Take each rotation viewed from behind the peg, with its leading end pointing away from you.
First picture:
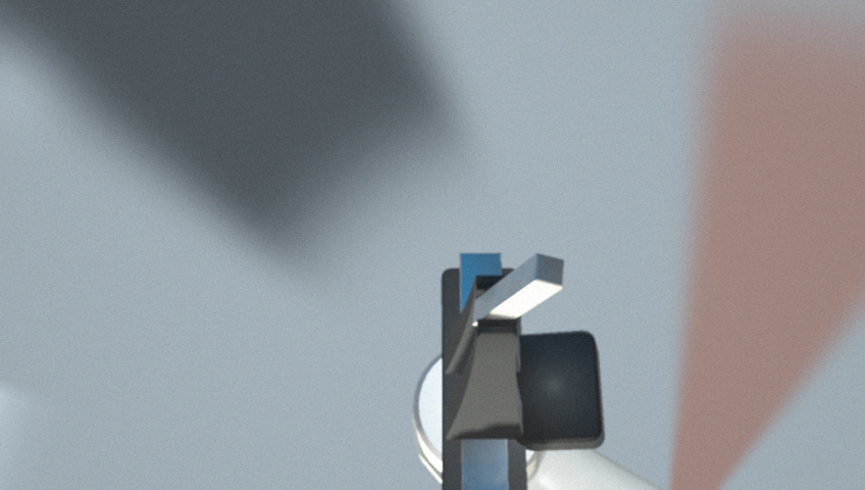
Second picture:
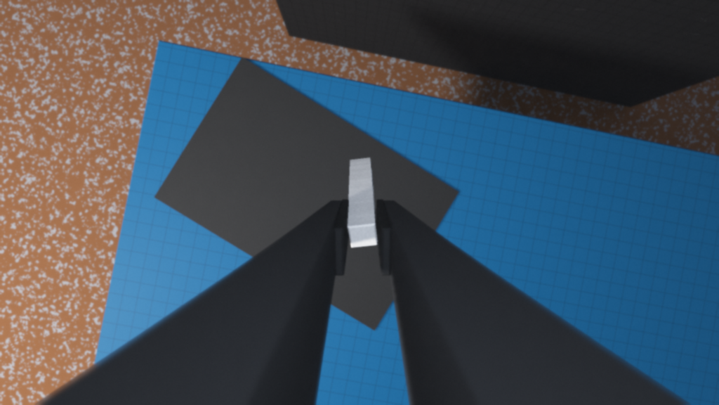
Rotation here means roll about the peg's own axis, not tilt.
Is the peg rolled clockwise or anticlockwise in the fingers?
Anticlockwise
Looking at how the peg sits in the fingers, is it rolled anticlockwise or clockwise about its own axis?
Anticlockwise
